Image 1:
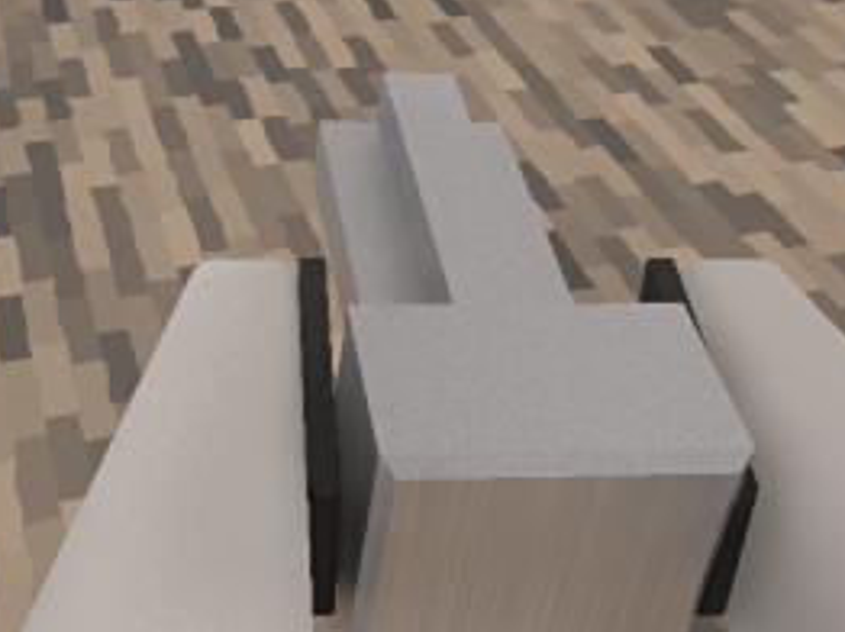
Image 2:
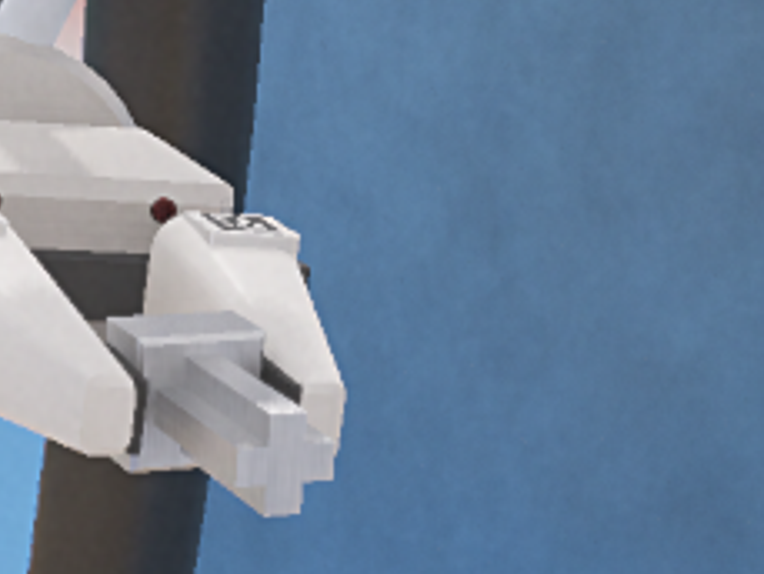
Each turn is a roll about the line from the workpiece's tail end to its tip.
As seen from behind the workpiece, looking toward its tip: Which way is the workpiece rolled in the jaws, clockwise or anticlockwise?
clockwise
